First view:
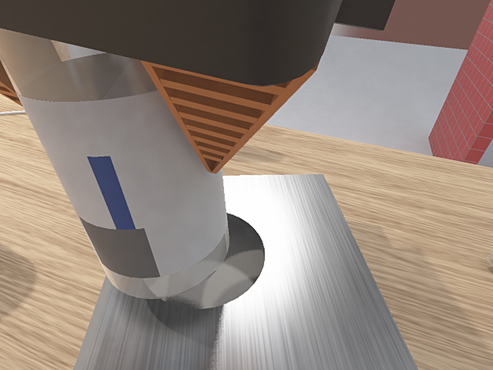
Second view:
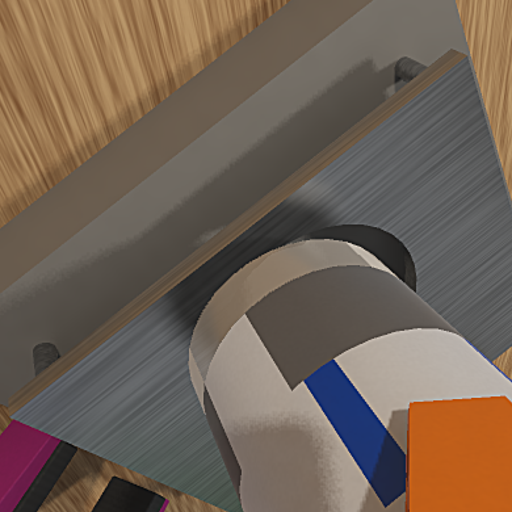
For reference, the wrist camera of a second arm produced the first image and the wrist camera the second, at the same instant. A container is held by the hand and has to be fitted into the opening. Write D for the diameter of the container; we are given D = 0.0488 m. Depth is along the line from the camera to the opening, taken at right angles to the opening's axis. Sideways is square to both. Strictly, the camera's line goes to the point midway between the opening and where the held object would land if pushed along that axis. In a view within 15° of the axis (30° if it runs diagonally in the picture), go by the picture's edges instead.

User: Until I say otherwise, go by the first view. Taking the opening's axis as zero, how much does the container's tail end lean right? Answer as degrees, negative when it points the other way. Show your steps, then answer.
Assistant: Leading end at (169, 248)
50 mm back along its center line: (139, 137)
If it were straight, that would be at (150, 139)
The difference has a component of 11.2 px left
At about 3.4 px/mm, that's 11.2 / 3.4 = 3.3 mm
Its tail end leans asin(3.3 / 50) = 4° that way, so its leading end points right
Answer: -4
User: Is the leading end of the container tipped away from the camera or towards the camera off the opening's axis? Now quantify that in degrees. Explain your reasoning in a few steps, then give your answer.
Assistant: If it were straight, the container would be seen about 42° from end-on
It's seen about 45° from end-on
Its tail end leans 45 - 42 = 3° away from the camera, so its leading end points towards the camera
Answer: 3 deg towards
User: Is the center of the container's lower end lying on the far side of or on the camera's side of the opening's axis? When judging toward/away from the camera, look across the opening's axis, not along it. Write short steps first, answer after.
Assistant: The first view: leading end at (169, 248), opening at (204, 251)
The second view: leading end at (297, 335), opening at (325, 320)
Let g be the gap along the axis, d the offset away from the first view's camera, and s the offset to the right in the first view
s ≈ -14.0 mm
In the first view it looks 2.8 mm out along the axis: 0.65 g + 0.76 d + 0.06 s = 2.8
In the second view it looks -1.0 mm out along the axis: 0.74 g - 0.15 d + 0.65 s = -1.0
Solving: g = 10.2 mm, d = -3.9 mm
Answer: Camera's side
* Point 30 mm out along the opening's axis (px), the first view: (200, 200)
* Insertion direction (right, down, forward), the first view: [-0.04, 0.79, 0.61]
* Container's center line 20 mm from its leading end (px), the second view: (337, 392)
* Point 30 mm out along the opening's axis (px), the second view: (386, 404)
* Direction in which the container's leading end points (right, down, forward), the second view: [-0.45, -0.51, 0.73]
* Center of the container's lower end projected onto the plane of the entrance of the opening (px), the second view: (279, 308)
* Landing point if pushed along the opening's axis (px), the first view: (172, 263)
